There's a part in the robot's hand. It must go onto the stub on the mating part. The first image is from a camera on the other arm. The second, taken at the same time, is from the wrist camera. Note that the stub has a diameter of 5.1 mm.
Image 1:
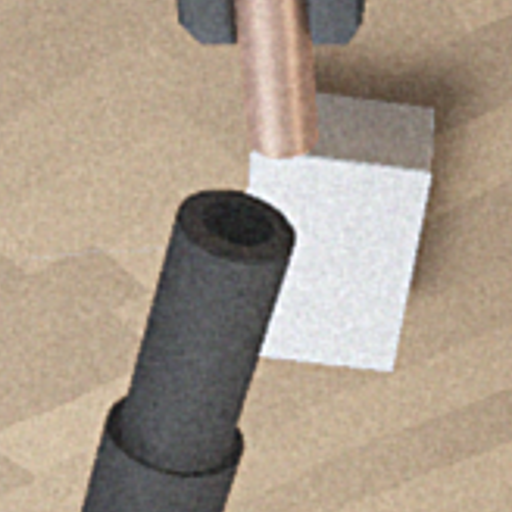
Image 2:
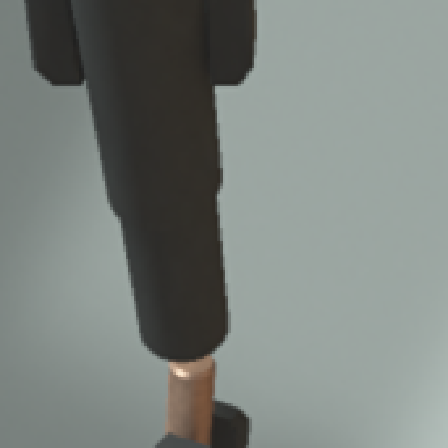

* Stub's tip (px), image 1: (282, 144)
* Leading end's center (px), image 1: (238, 222)
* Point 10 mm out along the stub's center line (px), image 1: (291, 259)
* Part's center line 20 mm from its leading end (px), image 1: (180, 417)
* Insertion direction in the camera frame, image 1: [0.01, -0.81, -0.59]
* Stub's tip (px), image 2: (192, 361)
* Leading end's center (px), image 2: (184, 327)
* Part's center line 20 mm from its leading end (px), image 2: (166, 195)
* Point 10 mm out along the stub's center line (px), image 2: (198, 284)
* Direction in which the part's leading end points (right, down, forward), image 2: [-0.01, 0.62, 0.78]
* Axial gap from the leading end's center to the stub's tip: 7.0 mm
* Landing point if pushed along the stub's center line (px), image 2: (181, 381)
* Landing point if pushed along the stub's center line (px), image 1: (230, 140)

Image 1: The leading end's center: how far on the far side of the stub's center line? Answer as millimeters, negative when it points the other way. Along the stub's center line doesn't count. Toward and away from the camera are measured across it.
1.1

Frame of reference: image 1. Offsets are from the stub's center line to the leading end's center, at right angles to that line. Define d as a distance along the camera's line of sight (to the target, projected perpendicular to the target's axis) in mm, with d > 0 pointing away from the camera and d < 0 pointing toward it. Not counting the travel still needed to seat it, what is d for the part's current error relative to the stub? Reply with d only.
1.1

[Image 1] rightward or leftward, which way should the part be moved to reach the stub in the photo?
rightward

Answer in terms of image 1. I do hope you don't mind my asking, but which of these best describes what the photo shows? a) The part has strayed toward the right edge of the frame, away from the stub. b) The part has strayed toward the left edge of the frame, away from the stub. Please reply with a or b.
b

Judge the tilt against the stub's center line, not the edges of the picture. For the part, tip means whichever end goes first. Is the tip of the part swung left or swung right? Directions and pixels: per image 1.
It's swung right.

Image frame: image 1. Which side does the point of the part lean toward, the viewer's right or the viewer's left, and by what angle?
The viewer's right, 18°

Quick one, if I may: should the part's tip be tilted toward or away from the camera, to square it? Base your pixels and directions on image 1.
Away
